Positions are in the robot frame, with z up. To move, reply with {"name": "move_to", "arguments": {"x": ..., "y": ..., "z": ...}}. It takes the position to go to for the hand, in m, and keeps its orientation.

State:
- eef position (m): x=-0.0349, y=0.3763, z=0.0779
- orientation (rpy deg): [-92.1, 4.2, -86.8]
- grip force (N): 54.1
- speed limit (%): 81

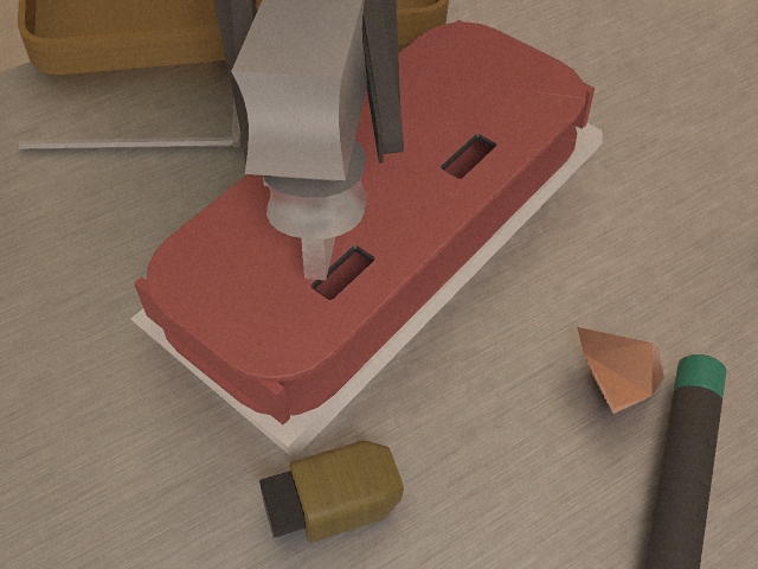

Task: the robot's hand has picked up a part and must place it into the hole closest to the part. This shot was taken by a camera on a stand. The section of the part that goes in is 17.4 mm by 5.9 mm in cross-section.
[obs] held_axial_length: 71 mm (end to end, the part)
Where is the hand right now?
x=-0.0349, y=0.3763, z=0.0779
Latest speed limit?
81%
